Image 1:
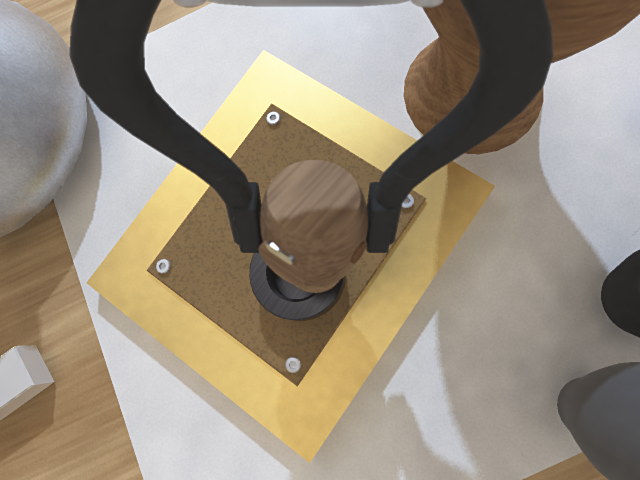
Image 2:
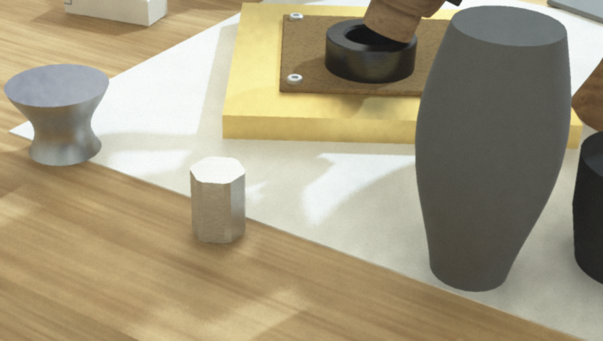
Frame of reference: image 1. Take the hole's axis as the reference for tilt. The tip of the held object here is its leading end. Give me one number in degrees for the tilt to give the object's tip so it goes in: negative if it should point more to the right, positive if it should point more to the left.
-6°
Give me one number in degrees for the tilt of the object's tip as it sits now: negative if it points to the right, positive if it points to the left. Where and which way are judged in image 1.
+6°
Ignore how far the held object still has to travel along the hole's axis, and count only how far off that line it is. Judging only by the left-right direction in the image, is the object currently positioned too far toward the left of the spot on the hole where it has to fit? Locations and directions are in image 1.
No
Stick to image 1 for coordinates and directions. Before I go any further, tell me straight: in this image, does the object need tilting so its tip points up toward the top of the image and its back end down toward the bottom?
Yes
